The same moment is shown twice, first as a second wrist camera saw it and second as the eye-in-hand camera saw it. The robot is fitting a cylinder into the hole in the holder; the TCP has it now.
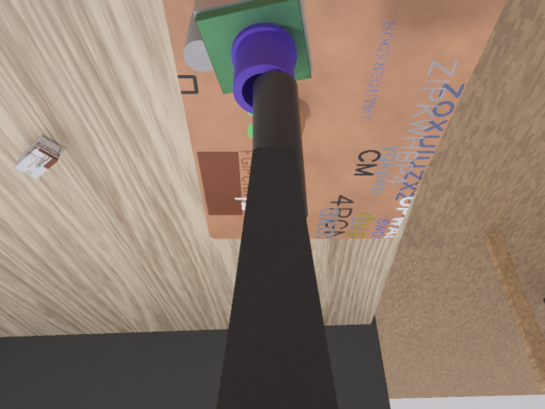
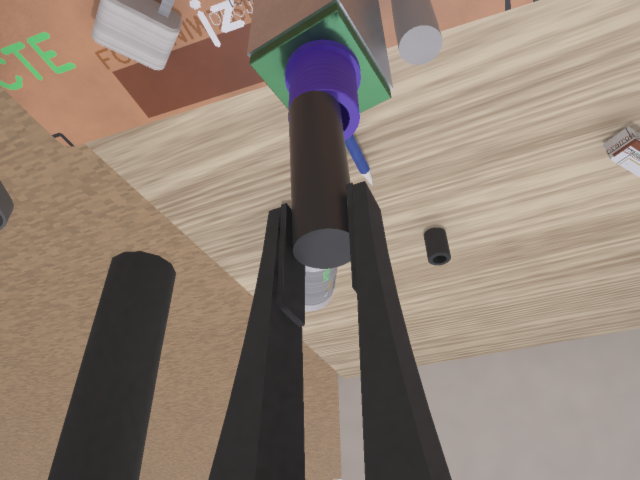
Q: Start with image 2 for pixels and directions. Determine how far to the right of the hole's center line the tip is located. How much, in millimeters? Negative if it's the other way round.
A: -3.6

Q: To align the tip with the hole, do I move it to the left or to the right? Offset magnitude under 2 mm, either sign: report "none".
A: Right

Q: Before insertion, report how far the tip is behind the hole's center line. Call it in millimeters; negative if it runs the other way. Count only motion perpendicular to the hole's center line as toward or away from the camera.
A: -4.0

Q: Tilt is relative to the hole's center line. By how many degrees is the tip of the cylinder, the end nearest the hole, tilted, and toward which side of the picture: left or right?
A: 3° to the left

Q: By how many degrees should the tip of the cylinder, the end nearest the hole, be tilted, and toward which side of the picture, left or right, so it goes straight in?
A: 3° to the right

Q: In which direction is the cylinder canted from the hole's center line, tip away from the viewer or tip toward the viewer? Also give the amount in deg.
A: Away, 1°
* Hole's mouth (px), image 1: (264, 92)
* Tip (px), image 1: (275, 89)
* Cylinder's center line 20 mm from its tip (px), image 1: (276, 122)
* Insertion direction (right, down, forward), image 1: [-0.01, -0.80, 0.60]
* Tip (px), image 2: (314, 112)
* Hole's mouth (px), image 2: (324, 119)
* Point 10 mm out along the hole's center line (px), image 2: (324, 137)
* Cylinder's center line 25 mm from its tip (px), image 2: (318, 157)
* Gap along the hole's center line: 0.7 mm
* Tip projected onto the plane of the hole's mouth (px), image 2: (314, 111)
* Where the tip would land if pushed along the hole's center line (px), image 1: (275, 88)
